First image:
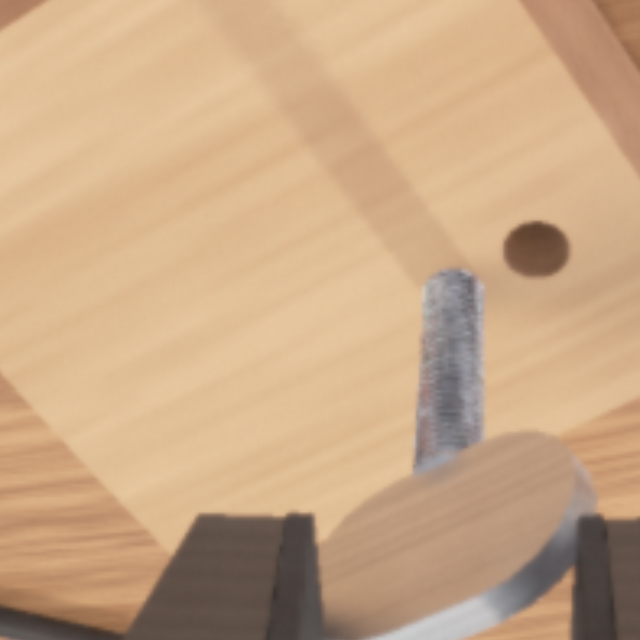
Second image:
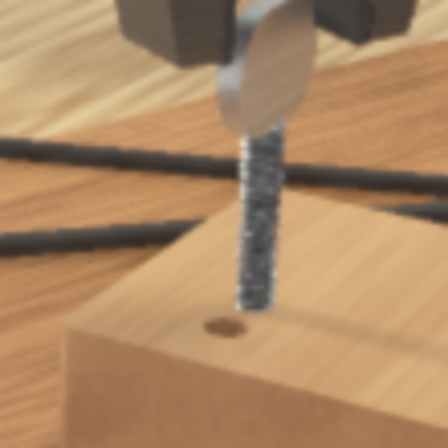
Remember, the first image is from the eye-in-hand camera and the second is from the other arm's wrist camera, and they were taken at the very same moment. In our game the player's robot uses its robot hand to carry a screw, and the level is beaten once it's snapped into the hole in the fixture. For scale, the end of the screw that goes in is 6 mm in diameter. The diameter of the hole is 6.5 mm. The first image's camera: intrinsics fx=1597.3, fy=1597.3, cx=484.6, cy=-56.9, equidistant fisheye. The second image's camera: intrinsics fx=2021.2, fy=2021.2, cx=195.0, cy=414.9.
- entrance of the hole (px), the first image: x=536, y=250
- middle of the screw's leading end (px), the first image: x=454, y=291
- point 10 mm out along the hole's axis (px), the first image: x=536, y=310
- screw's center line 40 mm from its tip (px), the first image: x=445, y=585
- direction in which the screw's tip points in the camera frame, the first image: [0.00, -0.38, 0.93]
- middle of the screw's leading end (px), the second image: x=255, y=305
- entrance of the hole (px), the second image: x=226, y=327
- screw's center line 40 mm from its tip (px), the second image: x=270, y=34
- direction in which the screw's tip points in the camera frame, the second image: [-0.04, 0.89, 0.46]
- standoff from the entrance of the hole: 0.2 mm
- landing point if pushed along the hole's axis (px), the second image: x=255, y=306
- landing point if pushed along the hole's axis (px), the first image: x=454, y=290

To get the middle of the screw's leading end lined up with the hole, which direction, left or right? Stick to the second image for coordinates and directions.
left

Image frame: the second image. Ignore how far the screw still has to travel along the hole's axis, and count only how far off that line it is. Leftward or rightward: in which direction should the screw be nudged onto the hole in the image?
Leftward

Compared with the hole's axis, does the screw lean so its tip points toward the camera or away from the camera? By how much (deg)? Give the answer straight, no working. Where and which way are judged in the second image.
away, 1°

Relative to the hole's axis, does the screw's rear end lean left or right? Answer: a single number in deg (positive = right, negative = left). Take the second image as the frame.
-1

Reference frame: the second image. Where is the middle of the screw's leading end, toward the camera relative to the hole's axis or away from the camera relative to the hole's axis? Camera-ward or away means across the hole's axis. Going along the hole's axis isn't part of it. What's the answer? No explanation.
away

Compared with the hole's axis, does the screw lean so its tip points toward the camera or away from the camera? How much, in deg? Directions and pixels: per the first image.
0°

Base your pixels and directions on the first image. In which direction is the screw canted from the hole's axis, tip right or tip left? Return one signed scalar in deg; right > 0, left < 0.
-1

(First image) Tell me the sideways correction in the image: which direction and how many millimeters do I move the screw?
Right, 7.7 mm
